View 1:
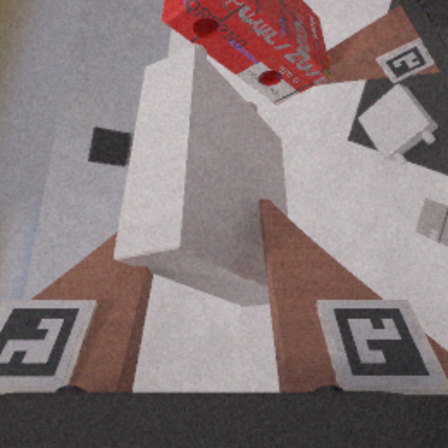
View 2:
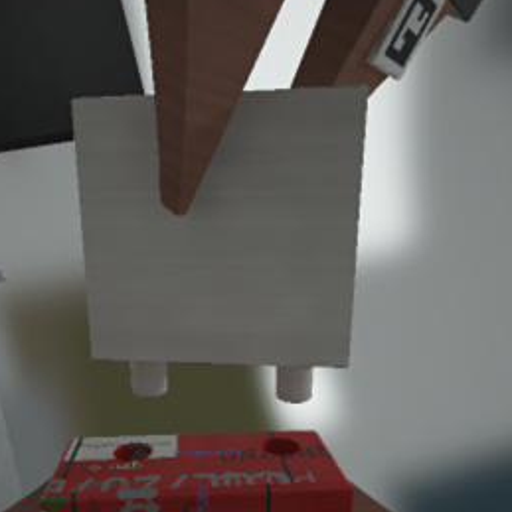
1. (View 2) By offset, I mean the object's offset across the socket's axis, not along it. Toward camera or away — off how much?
6 mm away from the camera.
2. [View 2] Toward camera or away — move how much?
6 mm toward the camera.
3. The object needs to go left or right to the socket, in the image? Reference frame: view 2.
Left
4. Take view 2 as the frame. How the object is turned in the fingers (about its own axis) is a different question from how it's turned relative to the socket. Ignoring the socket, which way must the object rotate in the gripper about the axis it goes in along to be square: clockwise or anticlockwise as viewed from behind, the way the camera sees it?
clockwise
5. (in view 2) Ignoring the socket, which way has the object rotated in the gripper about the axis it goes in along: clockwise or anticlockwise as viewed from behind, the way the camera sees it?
anticlockwise
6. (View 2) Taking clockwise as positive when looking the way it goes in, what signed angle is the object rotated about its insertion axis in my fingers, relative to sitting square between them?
-31°
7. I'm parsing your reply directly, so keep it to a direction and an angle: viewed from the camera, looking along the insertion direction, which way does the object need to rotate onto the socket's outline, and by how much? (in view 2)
counterclockwise 11°
